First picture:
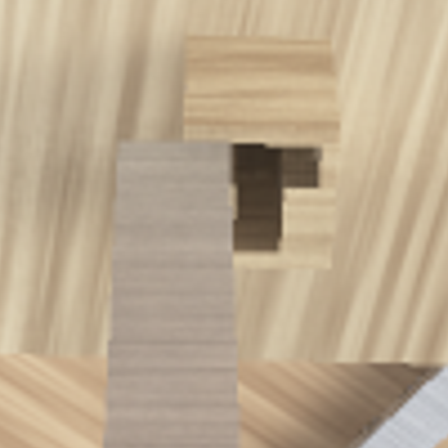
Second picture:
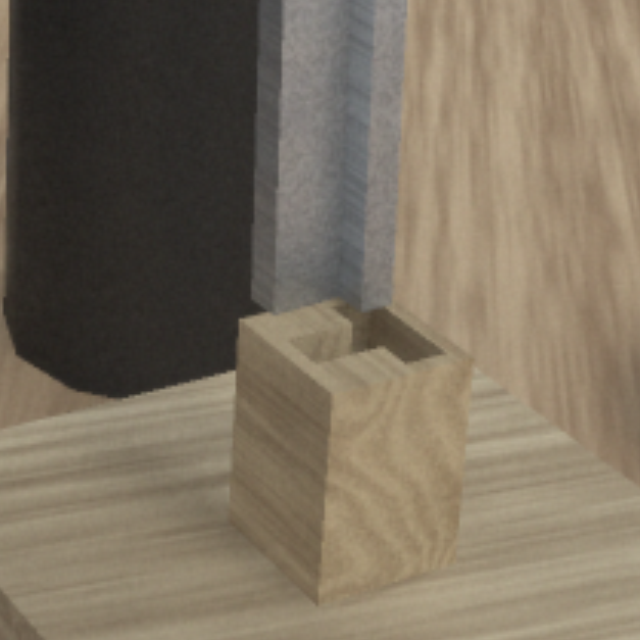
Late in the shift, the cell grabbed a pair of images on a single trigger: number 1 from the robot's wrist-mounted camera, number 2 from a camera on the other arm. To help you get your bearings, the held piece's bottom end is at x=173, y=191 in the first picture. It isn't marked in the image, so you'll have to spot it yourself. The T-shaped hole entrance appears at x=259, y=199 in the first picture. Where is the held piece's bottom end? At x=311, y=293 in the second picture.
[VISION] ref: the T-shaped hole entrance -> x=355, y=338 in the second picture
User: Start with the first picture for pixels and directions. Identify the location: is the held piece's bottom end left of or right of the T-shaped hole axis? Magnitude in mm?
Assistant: 9 mm left
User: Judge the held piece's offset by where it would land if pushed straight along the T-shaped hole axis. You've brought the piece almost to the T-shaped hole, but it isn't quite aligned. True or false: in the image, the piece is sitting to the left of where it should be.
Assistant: True
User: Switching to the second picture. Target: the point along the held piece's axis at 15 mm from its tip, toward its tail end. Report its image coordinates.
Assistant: x=316, y=148
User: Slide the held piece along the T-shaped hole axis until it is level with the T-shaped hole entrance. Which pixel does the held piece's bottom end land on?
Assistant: x=310, y=296
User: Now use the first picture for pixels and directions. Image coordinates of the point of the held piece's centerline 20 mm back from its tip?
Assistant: x=172, y=301
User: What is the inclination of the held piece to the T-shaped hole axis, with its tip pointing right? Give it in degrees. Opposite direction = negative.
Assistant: 0
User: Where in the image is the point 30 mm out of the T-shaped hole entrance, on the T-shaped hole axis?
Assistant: x=265, y=361
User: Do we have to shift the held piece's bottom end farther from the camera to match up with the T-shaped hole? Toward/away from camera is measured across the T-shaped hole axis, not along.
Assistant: yes
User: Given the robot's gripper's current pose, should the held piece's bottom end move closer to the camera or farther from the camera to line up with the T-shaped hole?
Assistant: farther
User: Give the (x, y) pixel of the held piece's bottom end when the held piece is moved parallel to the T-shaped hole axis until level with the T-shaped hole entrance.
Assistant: x=173, y=189
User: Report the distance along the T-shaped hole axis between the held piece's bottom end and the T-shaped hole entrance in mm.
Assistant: 0 mm
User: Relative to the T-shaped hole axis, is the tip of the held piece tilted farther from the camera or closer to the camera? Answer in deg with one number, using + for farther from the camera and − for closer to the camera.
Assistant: -2
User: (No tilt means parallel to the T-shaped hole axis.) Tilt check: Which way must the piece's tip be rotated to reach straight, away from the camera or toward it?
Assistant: The tip must be rotated 2° away from the camera.
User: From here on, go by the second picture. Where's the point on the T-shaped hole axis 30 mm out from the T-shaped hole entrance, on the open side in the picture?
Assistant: x=377, y=30
